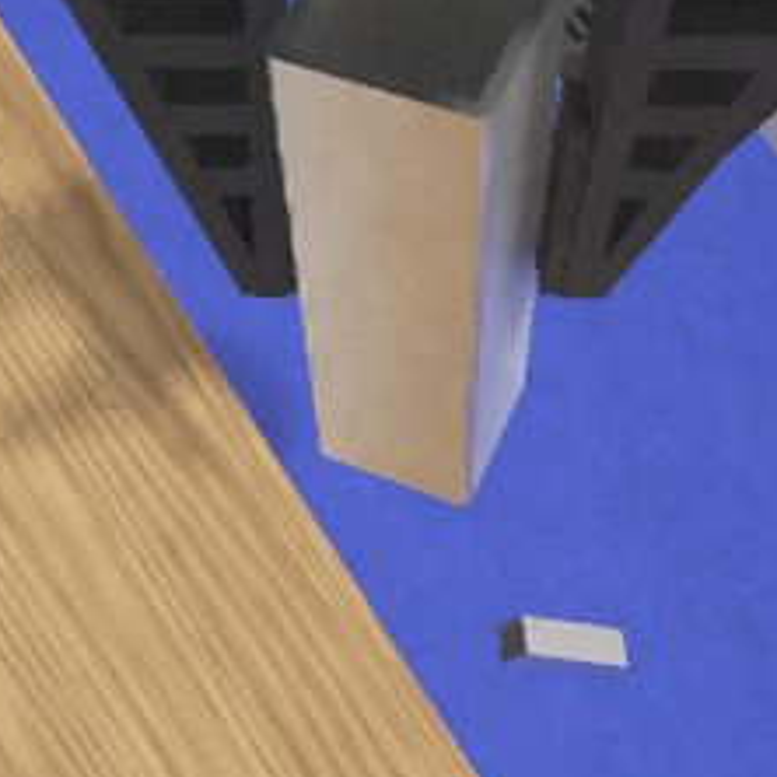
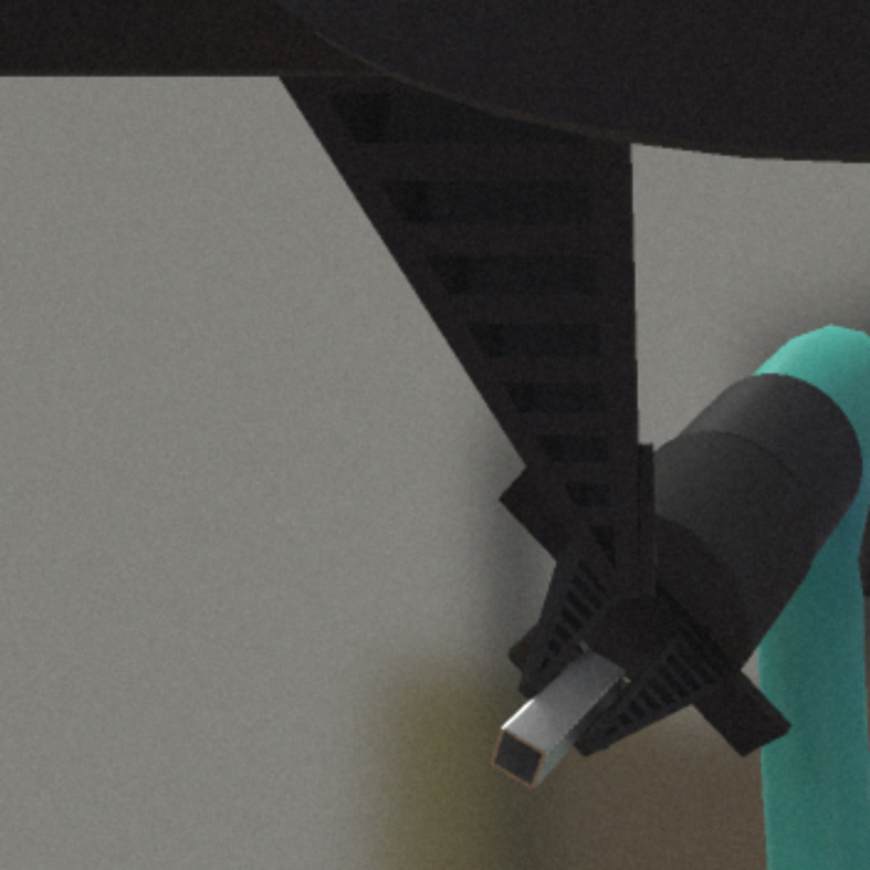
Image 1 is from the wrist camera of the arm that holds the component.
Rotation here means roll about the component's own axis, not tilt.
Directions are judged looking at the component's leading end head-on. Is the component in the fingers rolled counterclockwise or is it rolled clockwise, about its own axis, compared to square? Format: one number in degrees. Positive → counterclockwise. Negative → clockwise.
+24
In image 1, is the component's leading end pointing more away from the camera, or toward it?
Away
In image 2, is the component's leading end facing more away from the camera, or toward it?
Toward
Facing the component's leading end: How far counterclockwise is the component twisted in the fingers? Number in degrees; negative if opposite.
+24
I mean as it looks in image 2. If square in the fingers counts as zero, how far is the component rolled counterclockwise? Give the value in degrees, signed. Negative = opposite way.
+24
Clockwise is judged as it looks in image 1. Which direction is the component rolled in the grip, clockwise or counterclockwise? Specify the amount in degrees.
24° clockwise
